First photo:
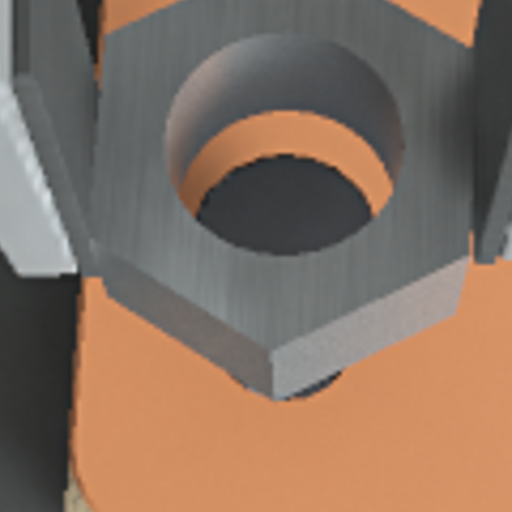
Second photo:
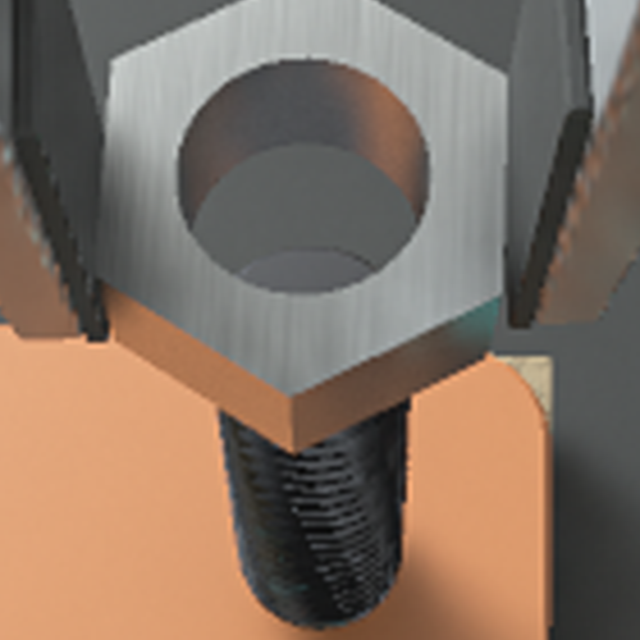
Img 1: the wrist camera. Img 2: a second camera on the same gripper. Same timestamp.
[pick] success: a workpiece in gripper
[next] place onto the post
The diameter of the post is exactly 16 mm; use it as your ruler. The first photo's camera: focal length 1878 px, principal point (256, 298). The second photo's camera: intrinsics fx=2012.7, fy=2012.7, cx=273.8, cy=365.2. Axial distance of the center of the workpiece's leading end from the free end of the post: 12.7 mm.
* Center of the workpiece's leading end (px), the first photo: (286, 211)
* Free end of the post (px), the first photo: (285, 244)
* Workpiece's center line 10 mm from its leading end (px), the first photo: (284, 161)
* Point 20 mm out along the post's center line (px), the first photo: (286, 192)
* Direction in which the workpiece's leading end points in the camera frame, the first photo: [0.03, 0.30, 0.95]
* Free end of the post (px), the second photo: (309, 332)
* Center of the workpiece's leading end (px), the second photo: (305, 250)
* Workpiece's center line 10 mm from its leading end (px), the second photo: (303, 196)
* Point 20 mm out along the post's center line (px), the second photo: (302, 195)
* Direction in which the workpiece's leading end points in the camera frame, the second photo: [0.03, 0.30, 0.95]
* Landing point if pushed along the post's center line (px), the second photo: (309, 333)
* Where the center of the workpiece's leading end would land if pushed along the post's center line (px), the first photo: (285, 243)
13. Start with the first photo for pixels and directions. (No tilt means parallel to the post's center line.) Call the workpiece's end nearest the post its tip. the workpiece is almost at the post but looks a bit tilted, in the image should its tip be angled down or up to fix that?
its tip should be angled up.
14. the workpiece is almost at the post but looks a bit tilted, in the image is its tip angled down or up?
its tip is angled down.
